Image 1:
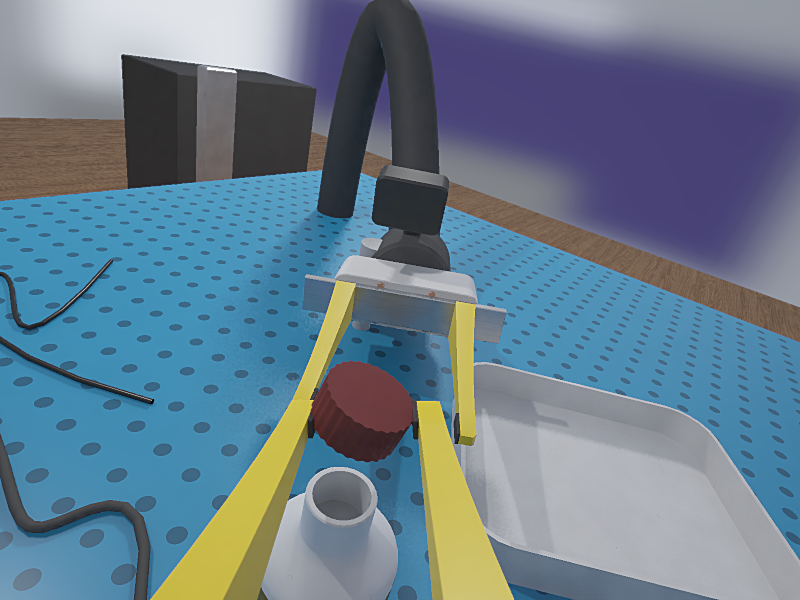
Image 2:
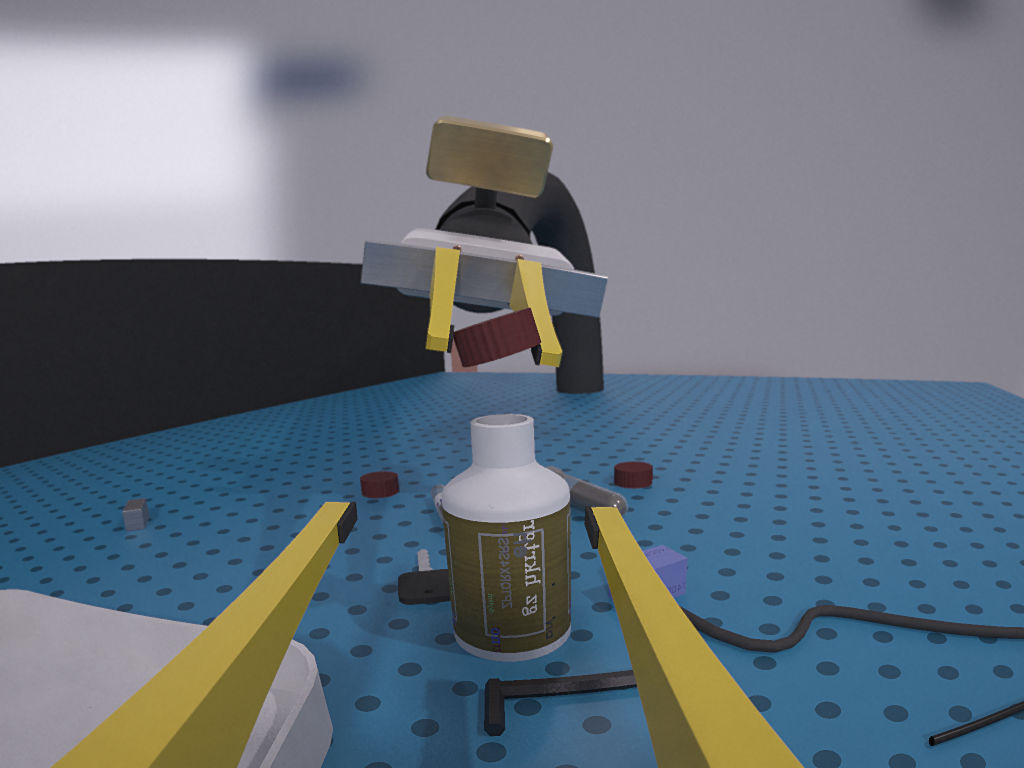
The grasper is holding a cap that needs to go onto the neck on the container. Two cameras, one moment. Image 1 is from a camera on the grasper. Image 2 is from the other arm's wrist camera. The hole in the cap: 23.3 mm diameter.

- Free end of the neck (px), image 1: (342,494)
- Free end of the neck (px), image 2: (501,419)

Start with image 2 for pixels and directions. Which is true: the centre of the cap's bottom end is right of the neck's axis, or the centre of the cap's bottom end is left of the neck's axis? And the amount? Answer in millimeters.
Right, 1 mm
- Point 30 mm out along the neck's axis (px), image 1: (358,421)

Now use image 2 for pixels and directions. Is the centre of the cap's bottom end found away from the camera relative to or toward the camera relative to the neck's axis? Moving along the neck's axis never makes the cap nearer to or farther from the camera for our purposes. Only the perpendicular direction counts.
Toward
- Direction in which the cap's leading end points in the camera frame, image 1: [-0.45, 0.79, 0.41]

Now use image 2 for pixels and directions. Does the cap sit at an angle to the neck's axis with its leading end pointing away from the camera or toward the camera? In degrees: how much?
Away, 1°
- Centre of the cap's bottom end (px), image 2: (501,354)
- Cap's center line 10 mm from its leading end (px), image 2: (493,326)
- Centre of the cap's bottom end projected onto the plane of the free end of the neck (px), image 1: (342,478)
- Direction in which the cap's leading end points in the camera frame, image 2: [0.30, 0.94, 0.16]
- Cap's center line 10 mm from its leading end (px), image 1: (368,399)

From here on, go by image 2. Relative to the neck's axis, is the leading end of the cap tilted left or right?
Right

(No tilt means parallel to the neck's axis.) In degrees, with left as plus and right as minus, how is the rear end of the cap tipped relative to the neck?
+15°
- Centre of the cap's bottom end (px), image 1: (354,423)
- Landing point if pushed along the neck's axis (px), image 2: (505,422)
